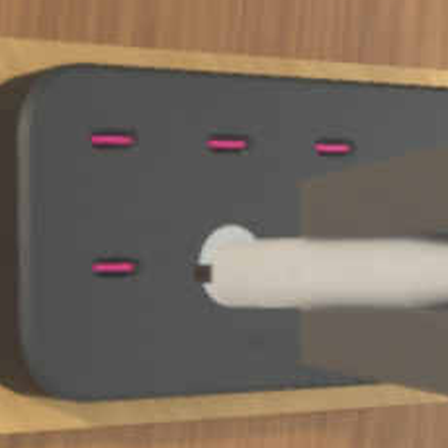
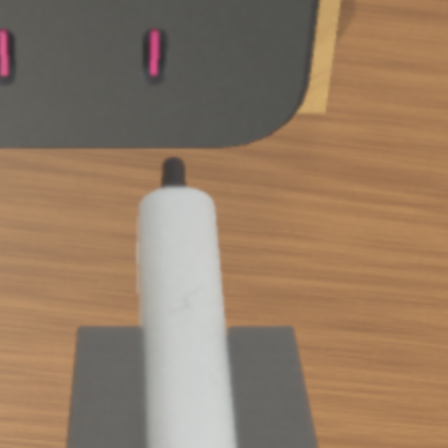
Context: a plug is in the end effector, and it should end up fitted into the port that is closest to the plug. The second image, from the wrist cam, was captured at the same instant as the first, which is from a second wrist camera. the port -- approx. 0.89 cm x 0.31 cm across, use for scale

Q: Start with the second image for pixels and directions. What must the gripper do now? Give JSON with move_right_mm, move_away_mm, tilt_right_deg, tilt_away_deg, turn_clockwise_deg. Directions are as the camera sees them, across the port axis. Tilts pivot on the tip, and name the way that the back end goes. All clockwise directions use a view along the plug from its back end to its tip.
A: {"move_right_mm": -1.1, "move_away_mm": 0.0, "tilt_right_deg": 0, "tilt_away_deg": -2, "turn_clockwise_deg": 0}
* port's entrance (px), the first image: (116, 267)
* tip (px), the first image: (218, 273)
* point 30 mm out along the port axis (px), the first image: (252, 264)
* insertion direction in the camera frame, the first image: [-0.45, -0.01, 0.89]
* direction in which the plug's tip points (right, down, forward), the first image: [-0.41, -0.01, 0.91]
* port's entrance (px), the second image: (154, 57)
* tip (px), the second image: (172, 182)
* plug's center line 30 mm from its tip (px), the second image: (185, 399)
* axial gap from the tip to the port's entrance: 23.1 mm
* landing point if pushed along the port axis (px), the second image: (163, 56)
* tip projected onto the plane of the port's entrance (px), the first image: (117, 274)
